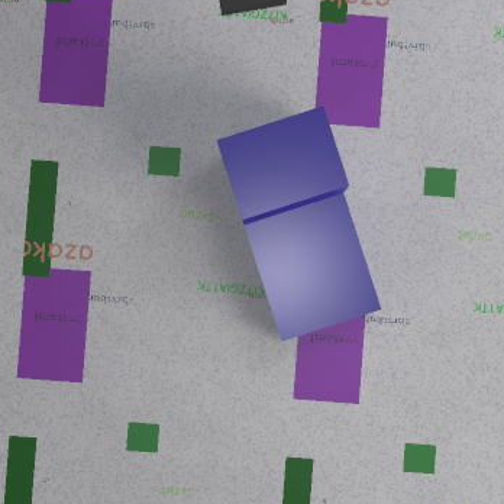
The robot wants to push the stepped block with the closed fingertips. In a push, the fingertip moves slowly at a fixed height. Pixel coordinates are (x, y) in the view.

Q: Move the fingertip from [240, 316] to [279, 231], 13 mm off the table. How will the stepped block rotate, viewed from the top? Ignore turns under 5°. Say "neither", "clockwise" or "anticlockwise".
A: anticlockwise
